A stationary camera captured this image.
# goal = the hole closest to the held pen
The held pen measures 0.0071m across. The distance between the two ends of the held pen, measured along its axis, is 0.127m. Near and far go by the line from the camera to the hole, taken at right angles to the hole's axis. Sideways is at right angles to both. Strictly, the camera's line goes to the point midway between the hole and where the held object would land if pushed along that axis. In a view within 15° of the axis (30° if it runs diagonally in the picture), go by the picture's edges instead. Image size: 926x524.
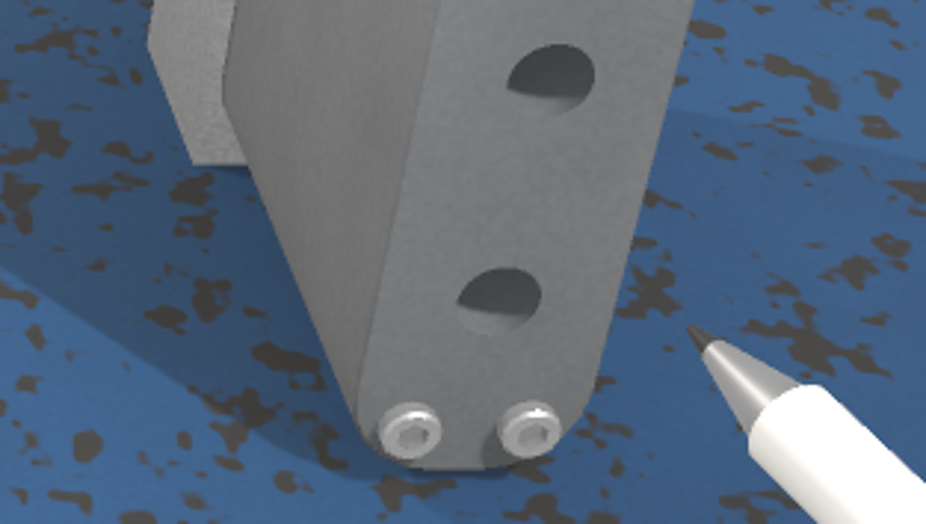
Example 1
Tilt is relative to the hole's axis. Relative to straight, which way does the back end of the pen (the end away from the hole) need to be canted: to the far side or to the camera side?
Camera side
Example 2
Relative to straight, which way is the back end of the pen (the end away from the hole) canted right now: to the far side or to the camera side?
Far side
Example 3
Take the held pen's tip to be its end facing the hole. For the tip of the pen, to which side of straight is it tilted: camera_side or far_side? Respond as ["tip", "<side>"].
["tip", "camera_side"]
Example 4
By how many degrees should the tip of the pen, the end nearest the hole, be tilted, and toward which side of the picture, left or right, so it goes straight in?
13° to the right
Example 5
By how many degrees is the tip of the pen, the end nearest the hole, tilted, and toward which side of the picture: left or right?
13° to the left
